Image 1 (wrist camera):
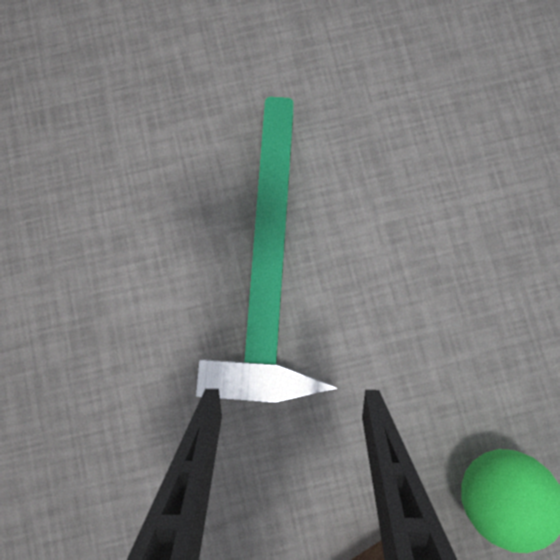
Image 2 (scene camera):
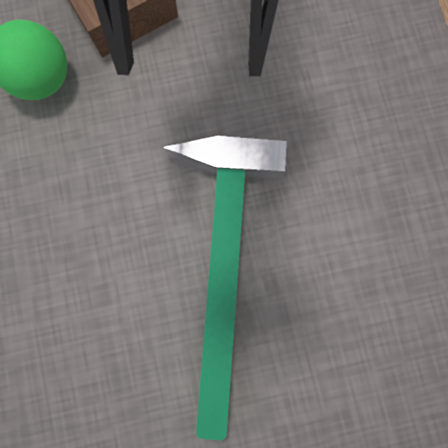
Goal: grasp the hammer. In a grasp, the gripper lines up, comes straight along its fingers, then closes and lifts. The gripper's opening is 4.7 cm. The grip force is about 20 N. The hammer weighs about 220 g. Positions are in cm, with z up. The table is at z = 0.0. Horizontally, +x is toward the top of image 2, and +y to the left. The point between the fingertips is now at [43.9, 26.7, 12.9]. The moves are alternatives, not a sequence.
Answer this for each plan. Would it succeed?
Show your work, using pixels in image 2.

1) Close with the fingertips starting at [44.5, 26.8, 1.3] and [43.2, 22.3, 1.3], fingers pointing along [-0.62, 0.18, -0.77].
Open fingertips: [201, 148] and [270, 167]
Their height above the table: 1.3 cm
Way in: a finger hits the hammer at [282, 146].
Answer: No.

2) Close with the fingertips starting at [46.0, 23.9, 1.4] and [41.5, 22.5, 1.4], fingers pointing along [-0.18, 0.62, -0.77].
Open fingertips: [246, 125] and [267, 192]
Their height above the table: 1.4 cm
Way in: clear.
The fingers overlap it by 1.3 cm from their tips.
Width at the pads: 2.7 cm
Once gripped, the pads press on it head-on.
Weight: about 220 g
Center of mass: [234, 173]
The pads can hold that.
Answer: Yes.

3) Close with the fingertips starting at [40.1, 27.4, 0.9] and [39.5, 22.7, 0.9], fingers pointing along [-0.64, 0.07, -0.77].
Open fingertips: [192, 216] and [264, 224]
Their height above the table: 0.9 cm
Way in: clear.
The fingers overlap it by 1.3 cm from their tips.
Width at the pads: 1.8 cm
Once gripped, the pads press on it head-on.
Weight: about 220 g
Center of mass: [234, 173]
The pads can hold that.
Answer: Yes.

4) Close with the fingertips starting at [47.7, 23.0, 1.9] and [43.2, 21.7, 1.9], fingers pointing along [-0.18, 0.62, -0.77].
Open fingertips: [259, 99] and [281, 165]
Their height above the table: 1.9 cm
Way in: a finger hits the hammer at [284, 164].
Answer: No.

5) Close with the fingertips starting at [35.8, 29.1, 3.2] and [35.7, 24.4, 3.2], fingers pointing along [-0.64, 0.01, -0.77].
Open fingertips: [159, 280] and [239, 281]
Their height above the table: 3.2 cm
Way in: clear.
Between the pads: nothing. They close 1.7 cm short of it.
Answer: No.

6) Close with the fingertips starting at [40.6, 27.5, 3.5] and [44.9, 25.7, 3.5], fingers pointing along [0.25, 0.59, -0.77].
Open fingertips: [188, 199] and [218, 130]
Their height above the table: 3.5 cm
Way in: clear.
Between the pads: nothing. They close 1.4 cm short of it.
Answer: No.
